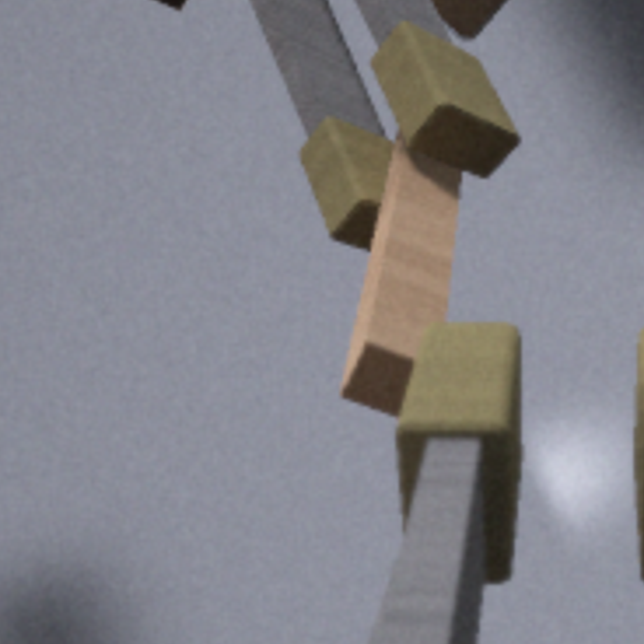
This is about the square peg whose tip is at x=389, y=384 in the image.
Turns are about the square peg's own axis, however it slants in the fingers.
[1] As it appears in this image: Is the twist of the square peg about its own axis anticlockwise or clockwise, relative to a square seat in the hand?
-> anticlockwise

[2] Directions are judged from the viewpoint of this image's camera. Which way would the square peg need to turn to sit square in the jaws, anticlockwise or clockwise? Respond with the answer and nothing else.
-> clockwise

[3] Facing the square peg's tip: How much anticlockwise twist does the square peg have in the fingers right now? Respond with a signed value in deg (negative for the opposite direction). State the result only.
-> 14

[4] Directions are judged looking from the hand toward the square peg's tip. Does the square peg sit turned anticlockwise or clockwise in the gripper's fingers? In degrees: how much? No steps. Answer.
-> clockwise, 14°
